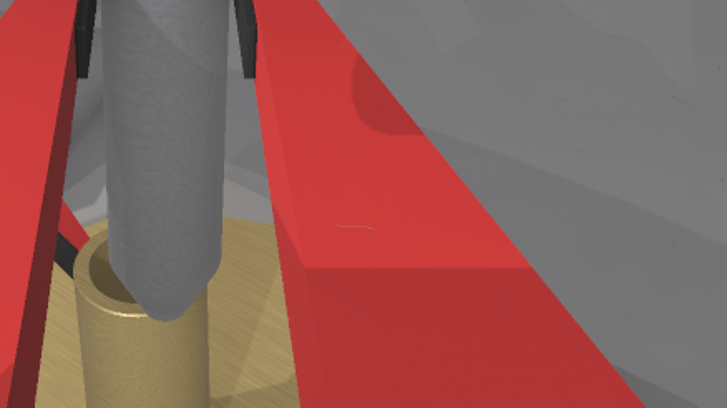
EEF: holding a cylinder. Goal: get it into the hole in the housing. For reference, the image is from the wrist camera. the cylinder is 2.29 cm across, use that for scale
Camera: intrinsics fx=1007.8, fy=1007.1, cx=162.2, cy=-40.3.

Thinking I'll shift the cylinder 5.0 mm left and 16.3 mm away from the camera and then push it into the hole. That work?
Not yet. Swing the cylinder's tail end 2° left, pivoting on its leading end. Then make that move, and push it straight in.
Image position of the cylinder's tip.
(164,304)
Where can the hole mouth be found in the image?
(139,264)
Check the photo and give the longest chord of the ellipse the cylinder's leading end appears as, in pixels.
45
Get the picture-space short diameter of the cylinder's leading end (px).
33
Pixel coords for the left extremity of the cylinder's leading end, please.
(142,305)
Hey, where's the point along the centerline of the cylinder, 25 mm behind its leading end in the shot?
(165,209)
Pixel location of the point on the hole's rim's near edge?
(141,303)
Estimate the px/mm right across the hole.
4.4
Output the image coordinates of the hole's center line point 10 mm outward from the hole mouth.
(137,230)
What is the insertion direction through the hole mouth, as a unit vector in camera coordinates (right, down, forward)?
[0.04, 0.89, 0.45]
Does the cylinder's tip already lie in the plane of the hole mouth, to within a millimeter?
no
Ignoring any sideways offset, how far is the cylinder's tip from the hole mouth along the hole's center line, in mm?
4.1 mm
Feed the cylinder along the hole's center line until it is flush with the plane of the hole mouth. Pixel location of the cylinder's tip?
(165,318)
